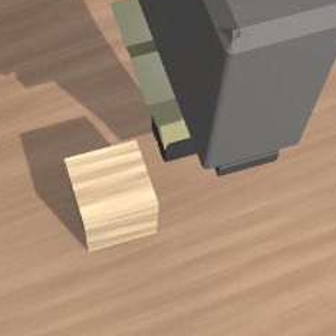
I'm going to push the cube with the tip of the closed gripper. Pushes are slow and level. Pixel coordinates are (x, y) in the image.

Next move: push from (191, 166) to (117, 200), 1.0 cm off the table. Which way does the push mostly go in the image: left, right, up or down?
left

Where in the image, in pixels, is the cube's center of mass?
(111, 196)

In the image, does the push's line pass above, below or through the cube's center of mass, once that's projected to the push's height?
Through it

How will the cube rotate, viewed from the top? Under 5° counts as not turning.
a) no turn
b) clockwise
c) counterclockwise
a
